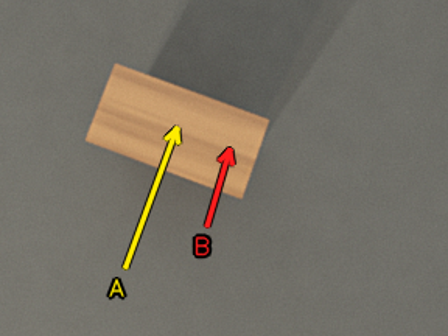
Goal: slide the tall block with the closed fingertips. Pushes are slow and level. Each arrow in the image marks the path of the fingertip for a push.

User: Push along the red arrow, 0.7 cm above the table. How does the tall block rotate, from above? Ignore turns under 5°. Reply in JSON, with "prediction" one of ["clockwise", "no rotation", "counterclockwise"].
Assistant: {"prediction": "counterclockwise"}
